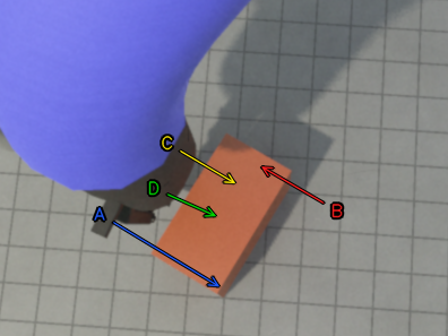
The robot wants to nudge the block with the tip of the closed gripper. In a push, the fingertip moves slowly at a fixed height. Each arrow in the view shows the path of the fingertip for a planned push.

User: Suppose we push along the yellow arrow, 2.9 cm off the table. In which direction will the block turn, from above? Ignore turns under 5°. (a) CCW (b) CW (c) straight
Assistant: b
